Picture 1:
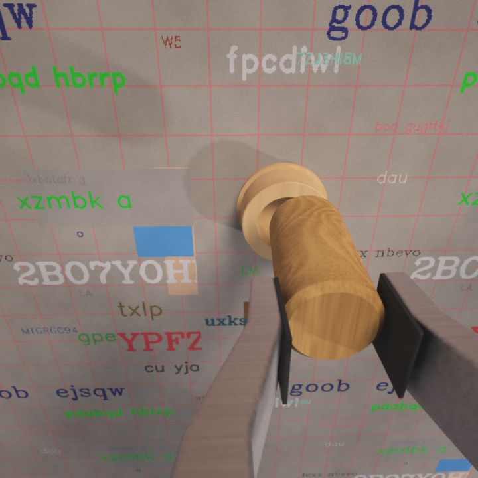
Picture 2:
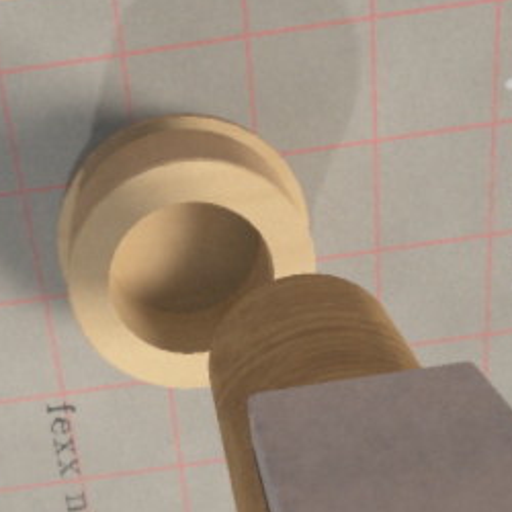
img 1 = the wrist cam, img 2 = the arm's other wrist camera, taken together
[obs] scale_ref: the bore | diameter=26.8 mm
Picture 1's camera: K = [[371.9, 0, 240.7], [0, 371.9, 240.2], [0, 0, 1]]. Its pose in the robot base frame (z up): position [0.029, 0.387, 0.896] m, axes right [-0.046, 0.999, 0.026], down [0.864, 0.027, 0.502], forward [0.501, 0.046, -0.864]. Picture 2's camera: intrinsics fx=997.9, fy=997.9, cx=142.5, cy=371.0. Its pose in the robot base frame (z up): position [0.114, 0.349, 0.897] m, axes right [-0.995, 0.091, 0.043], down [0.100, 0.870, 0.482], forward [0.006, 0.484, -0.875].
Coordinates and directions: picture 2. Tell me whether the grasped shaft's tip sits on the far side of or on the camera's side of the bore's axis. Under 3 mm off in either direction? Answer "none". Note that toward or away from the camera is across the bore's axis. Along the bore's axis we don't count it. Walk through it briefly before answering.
Picture 2: leading end at (300, 356), bore at (191, 280)
Picture 1: leading end at (304, 225), bore at (286, 224)
Let g be the gap along the axis, d the offset away from picture 2's camera, and s the offset to the right in picture 2
s ≈ 12.2 mm
In picture 2 it looks 13.5 mm out along the axis: 0.41 g + 0.91 d - 0.08 s = 13.5
In picture 1 it looks 6.1 mm across the axis (right is positive): 0.99 d + 0.13 s = 6.1
Solving: g = 25.2 mm, d = 4.6 mm
Answer: Far side
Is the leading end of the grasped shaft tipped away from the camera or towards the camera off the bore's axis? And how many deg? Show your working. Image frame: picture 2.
If it were straight, the grasped shaft would be seen about 30° from end-on
It's seen about 28° from end-on
Its back end leans 30 - 28 = 2° towards the camera, so its leading end points away from the camera
Answer: 2° away
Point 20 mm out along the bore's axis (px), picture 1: (293, 247)
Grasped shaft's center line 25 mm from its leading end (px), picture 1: (314, 263)
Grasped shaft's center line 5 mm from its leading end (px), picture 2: (306, 372)
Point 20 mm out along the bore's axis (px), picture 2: (203, 336)
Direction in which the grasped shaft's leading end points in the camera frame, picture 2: [-0.03, -0.45, 0.89]
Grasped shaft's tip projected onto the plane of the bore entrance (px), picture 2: (272, 283)
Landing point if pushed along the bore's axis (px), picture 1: (294, 198)
